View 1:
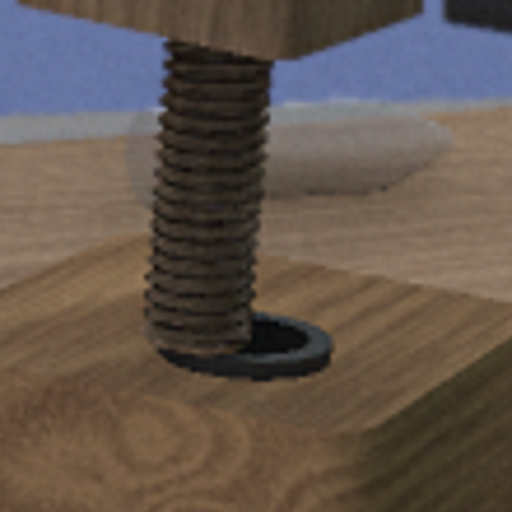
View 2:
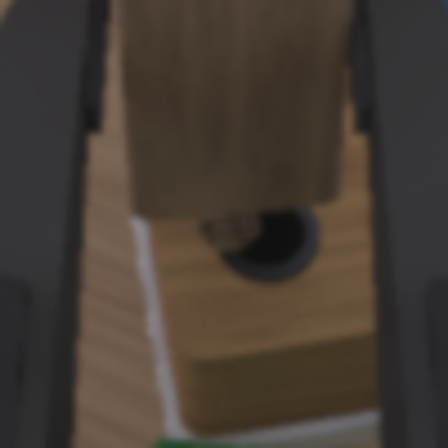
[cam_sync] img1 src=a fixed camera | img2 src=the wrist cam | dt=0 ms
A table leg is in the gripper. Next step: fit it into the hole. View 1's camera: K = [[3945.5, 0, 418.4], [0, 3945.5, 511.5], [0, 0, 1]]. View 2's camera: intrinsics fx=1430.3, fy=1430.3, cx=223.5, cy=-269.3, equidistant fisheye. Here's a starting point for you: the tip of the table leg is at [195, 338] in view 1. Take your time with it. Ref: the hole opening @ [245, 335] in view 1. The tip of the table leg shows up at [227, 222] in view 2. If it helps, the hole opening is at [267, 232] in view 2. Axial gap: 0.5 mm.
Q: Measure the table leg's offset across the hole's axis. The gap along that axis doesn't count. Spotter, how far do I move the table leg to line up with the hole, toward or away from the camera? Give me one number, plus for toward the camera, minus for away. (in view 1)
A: -3.4 mm
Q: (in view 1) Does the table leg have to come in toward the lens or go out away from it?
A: out
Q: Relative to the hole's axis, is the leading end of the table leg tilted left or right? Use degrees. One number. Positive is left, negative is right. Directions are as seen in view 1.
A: 1
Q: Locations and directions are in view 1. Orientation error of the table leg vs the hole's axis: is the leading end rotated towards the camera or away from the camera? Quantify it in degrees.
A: away, 1°
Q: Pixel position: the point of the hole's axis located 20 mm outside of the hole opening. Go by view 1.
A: [265, 62]
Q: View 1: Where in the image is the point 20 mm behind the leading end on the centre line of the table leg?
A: [218, 63]
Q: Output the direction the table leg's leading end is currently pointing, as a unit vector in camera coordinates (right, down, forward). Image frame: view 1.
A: [-0.10, 0.93, 0.34]
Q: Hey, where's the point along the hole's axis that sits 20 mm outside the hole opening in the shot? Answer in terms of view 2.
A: [272, 148]
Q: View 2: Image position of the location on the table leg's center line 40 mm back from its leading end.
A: [226, 39]
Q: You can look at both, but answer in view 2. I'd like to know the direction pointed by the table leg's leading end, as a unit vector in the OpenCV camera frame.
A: [0.00, 0.72, 0.70]
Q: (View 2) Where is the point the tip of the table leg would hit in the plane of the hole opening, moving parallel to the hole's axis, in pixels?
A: [227, 224]
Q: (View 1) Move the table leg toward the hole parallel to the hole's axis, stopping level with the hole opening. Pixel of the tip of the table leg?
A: [195, 345]
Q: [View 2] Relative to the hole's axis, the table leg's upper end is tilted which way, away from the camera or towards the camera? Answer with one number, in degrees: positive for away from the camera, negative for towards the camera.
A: -1
